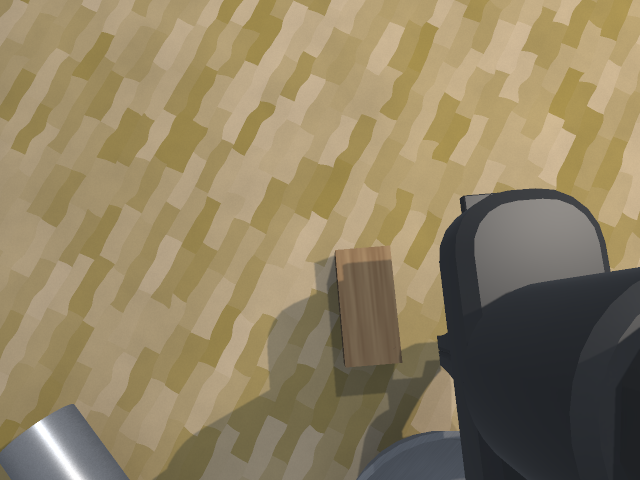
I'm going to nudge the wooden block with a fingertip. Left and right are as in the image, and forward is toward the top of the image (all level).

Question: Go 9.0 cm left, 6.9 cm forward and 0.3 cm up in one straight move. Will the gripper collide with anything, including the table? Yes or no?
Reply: Yes
